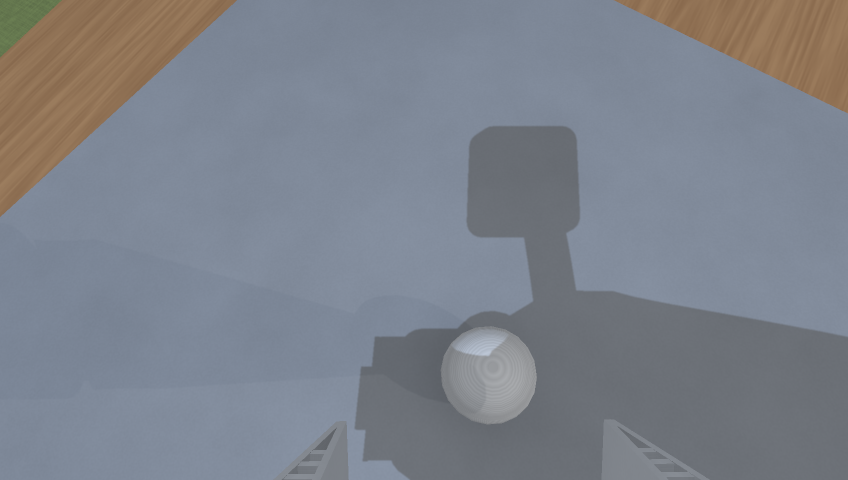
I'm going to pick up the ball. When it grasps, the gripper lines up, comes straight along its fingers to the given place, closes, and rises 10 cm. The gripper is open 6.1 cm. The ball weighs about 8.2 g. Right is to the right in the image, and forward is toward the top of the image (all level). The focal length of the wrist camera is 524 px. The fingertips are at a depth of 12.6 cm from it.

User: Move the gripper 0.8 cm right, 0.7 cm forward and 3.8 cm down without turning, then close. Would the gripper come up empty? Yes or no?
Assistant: Yes

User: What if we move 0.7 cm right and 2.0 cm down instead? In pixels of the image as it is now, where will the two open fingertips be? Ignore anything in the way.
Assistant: (383, 451) and (604, 449)
